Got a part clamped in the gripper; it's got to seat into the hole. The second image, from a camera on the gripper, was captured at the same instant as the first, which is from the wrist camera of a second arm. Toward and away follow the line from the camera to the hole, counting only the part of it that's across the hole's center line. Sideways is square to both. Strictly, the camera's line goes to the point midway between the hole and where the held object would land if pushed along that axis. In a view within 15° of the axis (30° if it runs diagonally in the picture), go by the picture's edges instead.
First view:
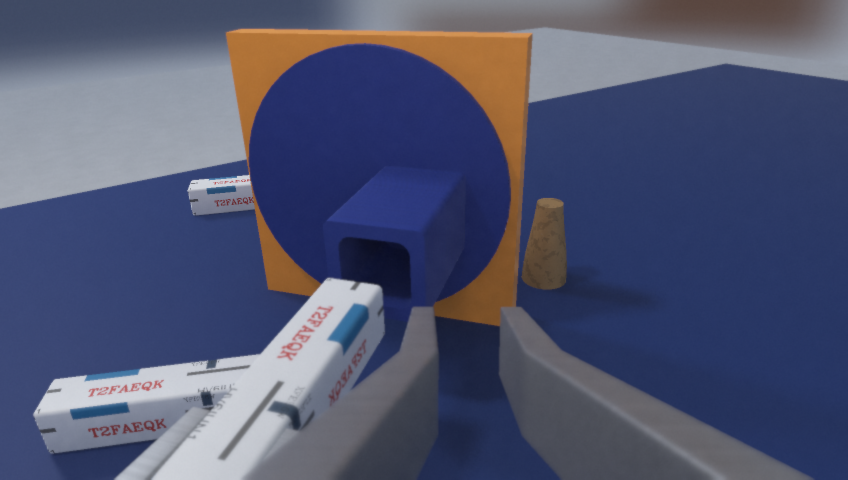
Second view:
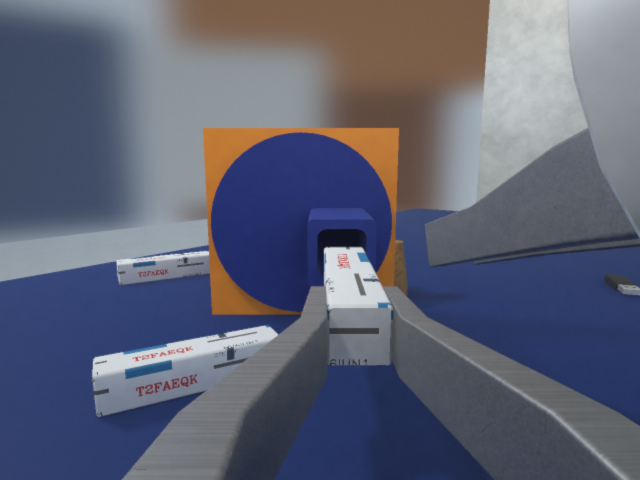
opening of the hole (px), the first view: [374, 273]
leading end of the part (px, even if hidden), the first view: [356, 306]
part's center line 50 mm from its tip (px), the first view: [272, 420]
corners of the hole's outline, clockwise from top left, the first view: [337, 235], [409, 244], [411, 310], [343, 299]
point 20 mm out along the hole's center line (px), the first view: [350, 305]
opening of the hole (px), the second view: [341, 253]
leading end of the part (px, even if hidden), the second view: [343, 266]
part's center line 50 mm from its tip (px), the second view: [351, 301]
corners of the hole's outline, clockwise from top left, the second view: [317, 229], [366, 229], [365, 277], [317, 277]
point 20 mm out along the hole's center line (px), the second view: [344, 262]
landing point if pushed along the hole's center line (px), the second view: [341, 258]
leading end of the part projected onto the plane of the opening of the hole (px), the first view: [375, 280]

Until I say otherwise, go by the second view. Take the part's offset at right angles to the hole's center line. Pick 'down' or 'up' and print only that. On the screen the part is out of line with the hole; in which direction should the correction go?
up

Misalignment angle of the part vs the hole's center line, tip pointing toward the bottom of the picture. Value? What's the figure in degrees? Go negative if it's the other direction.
0

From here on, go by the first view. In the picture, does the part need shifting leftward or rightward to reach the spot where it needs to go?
It needs shifting leftward.
